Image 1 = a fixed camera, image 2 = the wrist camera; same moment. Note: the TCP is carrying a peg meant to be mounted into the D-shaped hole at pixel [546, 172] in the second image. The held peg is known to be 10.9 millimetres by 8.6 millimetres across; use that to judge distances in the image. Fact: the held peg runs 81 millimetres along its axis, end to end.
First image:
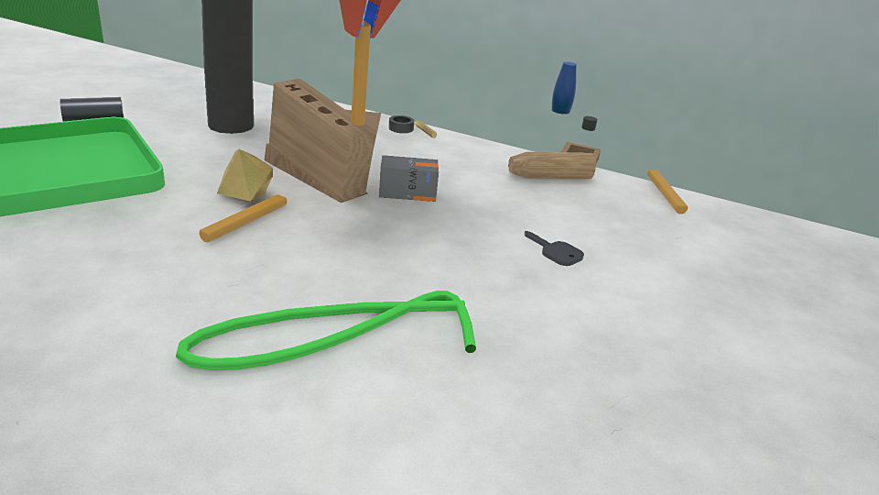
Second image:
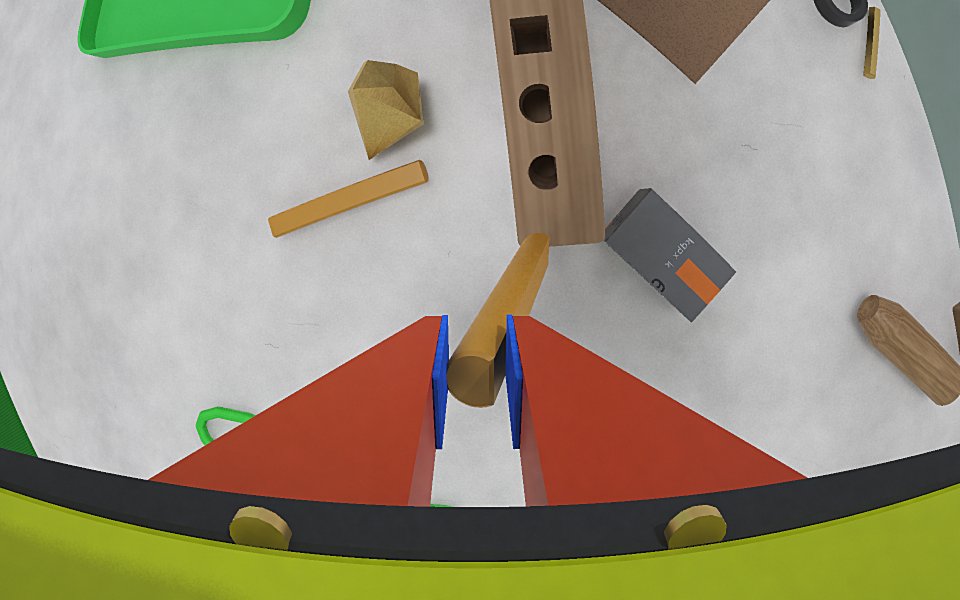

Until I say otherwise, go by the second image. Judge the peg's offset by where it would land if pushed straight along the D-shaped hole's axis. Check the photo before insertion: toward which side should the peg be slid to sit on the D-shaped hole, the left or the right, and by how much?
The right, 1.6 mm
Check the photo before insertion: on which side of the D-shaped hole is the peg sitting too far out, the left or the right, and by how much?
The left, 1.6 mm
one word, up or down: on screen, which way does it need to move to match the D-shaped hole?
up
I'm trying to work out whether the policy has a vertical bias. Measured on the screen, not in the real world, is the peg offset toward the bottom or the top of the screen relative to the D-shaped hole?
Bottom
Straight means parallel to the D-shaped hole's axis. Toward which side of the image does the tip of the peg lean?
Right
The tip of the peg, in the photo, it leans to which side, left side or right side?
right
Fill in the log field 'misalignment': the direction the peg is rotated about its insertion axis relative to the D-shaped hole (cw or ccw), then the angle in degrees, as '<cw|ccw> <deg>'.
cw 7
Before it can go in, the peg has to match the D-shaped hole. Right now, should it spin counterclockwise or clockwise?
counterclockwise
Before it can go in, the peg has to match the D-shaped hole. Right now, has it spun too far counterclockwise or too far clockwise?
clockwise
